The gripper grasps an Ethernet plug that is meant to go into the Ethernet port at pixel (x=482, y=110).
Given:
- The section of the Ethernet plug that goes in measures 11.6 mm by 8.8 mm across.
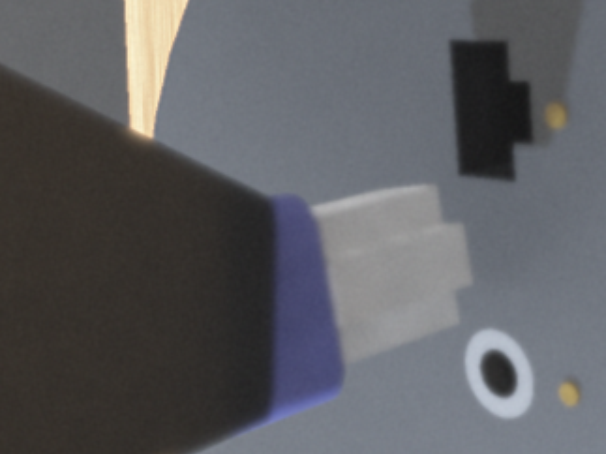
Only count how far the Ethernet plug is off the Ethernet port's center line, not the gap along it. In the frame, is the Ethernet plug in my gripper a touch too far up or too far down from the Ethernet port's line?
down

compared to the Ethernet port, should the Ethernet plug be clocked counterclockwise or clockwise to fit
clockwise

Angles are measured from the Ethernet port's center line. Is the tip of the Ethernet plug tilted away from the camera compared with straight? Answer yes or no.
yes

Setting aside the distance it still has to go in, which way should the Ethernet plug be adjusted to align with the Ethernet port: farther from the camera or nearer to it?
Nearer
